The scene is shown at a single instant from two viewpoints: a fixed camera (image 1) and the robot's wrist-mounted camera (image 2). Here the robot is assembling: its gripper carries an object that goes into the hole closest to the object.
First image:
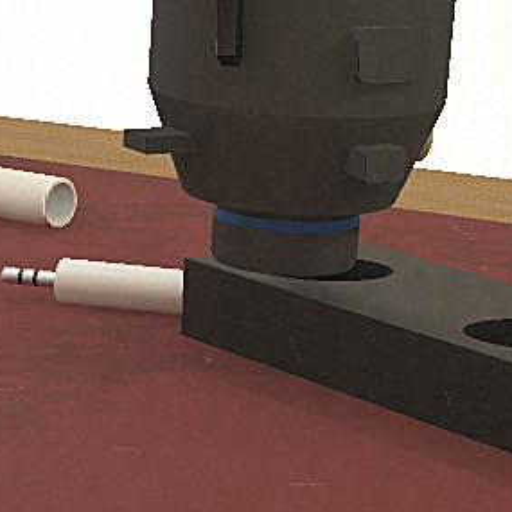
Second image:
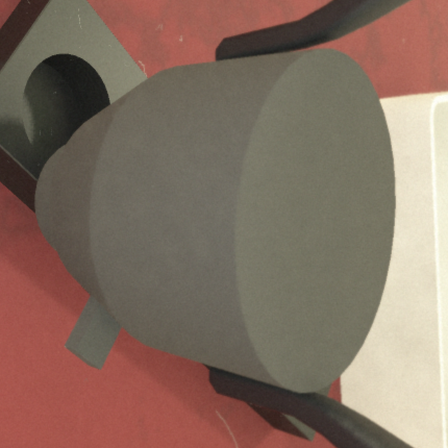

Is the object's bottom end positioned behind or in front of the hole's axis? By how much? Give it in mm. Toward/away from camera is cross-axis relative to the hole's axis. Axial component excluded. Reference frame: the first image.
20.2 mm in front
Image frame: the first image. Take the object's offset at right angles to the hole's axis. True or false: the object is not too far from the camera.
True
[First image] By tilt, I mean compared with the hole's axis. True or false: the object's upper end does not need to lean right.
true
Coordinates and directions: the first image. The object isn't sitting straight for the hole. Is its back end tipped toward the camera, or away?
Toward
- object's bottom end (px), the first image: (282, 260)
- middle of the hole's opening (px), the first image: (321, 268)
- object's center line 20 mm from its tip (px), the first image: (290, 161)
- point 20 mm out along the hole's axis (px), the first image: (326, 171)
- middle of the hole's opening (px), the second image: (69, 112)
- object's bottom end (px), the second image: (78, 199)
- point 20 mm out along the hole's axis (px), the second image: (126, 105)
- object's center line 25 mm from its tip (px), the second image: (157, 206)
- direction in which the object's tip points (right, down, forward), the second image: [-0.68, -0.05, 0.73]
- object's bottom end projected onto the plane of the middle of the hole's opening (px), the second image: (65, 198)
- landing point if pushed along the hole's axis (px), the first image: (281, 284)
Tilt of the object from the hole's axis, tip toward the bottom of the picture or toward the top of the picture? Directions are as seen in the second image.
up
